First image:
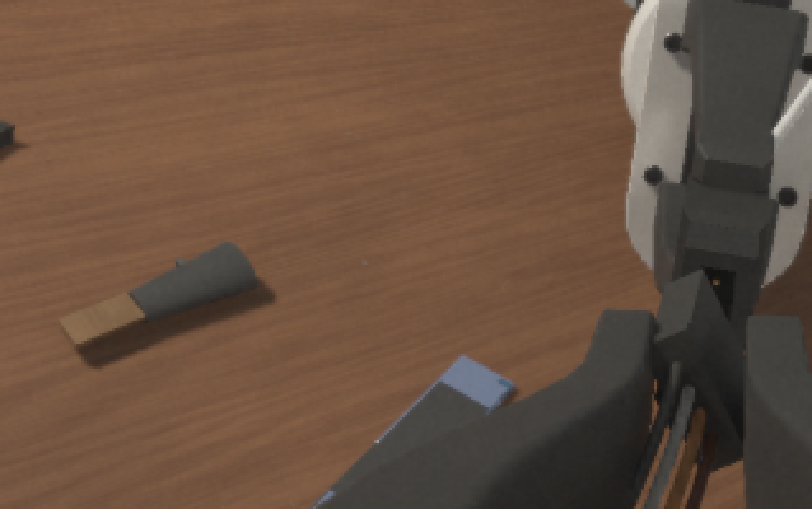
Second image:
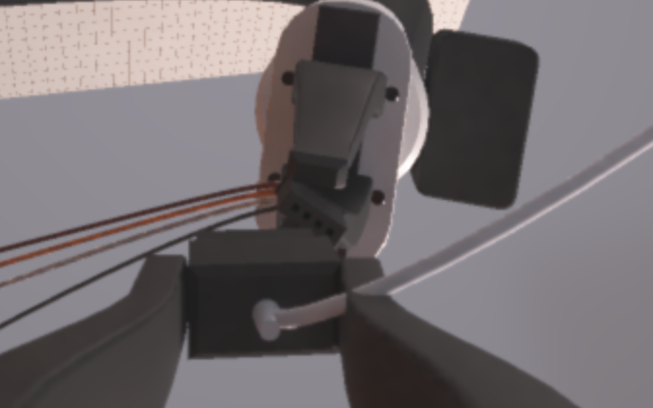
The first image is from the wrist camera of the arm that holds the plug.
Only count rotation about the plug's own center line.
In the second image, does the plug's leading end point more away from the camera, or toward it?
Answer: toward

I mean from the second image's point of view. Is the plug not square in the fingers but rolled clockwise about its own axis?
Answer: yes
